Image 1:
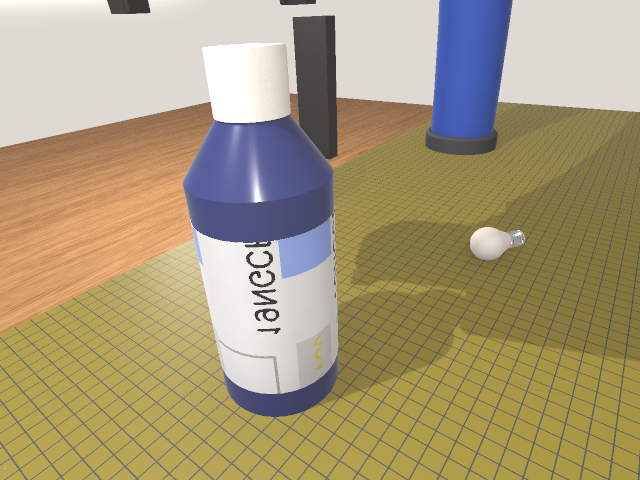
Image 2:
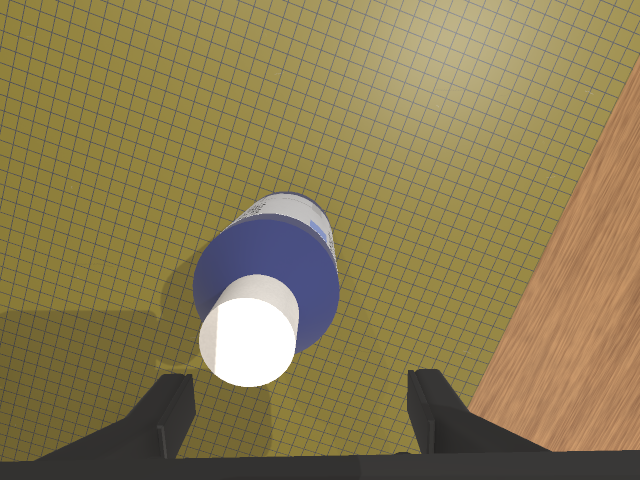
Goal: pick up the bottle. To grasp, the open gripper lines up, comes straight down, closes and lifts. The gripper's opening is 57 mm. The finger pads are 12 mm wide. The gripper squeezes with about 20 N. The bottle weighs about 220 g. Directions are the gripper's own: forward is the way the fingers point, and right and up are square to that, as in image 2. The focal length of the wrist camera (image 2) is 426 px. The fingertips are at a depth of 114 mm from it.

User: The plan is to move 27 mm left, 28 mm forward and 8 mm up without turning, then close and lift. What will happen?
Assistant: It's held firmly, and lifts cleanly.

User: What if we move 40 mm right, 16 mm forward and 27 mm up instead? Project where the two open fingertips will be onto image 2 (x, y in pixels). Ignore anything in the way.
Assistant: (340, 278) and (537, 274)

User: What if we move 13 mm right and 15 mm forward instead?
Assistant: (252, 364) and (440, 360)

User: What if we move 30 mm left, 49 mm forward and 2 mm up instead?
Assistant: (153, 315) and (303, 313)

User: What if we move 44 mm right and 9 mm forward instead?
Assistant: (356, 373) and (554, 369)
